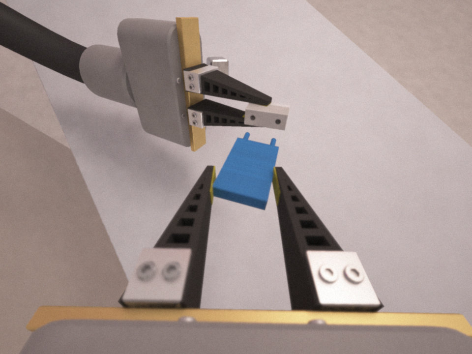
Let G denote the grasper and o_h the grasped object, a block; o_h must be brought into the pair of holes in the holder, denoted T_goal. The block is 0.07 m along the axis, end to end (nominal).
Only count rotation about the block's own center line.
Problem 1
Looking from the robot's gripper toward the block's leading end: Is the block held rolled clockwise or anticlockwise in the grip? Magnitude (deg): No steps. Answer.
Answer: clockwise, 5°
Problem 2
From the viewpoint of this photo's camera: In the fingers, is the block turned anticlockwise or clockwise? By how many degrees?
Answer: clockwise, 5°
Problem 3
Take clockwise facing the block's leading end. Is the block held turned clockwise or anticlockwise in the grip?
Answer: anticlockwise
